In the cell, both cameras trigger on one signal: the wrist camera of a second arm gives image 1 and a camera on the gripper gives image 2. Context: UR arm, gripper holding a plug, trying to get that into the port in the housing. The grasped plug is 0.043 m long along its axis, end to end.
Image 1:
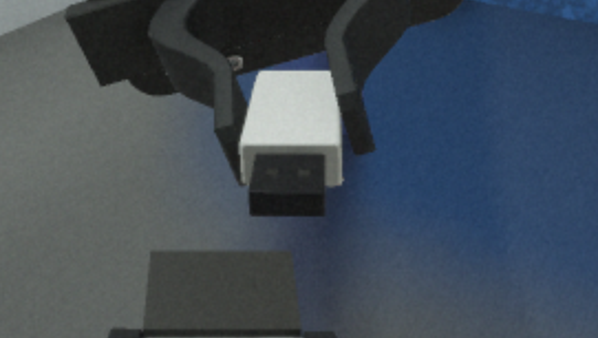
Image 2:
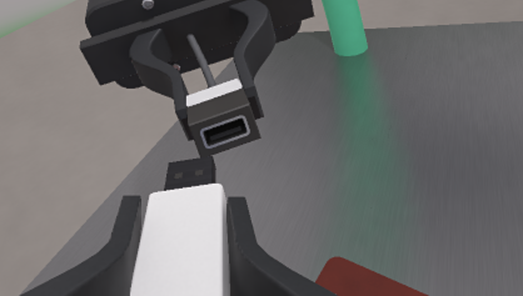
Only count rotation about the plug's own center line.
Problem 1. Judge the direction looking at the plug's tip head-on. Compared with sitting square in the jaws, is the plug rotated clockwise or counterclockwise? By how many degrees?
14° clockwise
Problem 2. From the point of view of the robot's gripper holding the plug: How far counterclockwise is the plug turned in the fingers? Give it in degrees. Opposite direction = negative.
14
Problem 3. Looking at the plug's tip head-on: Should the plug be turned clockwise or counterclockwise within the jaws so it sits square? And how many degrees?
14° counterclockwise
